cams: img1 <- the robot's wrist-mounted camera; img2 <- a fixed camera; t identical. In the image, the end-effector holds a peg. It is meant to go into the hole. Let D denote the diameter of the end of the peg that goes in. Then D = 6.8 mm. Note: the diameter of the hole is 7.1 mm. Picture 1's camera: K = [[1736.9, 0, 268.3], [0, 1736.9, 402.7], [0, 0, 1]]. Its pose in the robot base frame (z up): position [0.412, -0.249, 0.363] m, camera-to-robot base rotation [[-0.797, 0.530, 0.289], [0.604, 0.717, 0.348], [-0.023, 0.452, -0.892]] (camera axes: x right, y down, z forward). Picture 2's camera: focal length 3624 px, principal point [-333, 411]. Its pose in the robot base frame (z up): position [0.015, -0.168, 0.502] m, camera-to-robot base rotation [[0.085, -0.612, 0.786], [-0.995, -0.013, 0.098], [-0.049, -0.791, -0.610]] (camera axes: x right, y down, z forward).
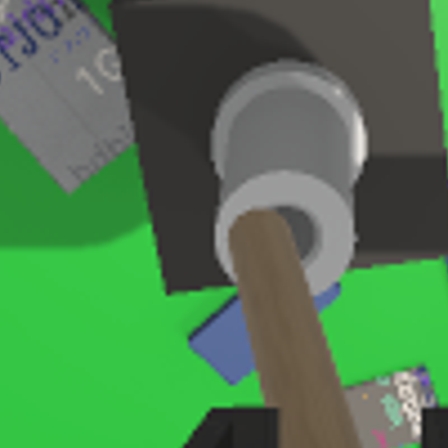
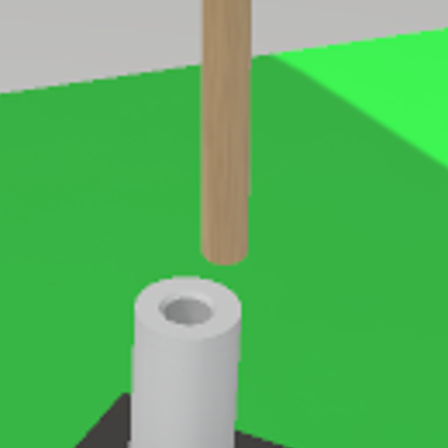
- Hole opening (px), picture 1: [285, 237]
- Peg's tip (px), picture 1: [259, 238]
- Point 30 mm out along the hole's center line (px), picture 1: [280, 351]
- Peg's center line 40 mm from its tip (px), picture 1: [302, 394]
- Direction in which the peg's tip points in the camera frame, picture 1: [-0.10, -0.42, 0.90]
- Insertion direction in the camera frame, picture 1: [0.02, -0.45, 0.89]
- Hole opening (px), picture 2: [188, 307]
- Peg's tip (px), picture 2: [224, 249]
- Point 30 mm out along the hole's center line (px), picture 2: [196, 140]
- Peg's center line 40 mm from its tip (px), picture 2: [226, 36]
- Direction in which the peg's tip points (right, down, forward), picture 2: [0.10, 0.71, 0.69]
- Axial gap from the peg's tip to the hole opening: 11.1 mm
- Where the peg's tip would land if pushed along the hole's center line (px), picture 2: [221, 310]
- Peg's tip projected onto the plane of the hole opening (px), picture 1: [262, 202]

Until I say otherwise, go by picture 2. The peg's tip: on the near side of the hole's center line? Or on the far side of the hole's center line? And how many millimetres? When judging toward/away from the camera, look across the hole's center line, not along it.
Near side, 0.2 mm

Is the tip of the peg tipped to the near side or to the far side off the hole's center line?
Far side

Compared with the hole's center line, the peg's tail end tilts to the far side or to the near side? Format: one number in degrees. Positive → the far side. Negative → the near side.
-7

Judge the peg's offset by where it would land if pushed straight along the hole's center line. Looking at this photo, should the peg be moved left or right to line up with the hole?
It should be moved left.

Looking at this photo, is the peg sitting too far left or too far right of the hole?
It's sitting too far right.

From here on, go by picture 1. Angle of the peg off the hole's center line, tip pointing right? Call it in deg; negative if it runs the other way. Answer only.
-7

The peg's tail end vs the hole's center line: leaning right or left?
Right
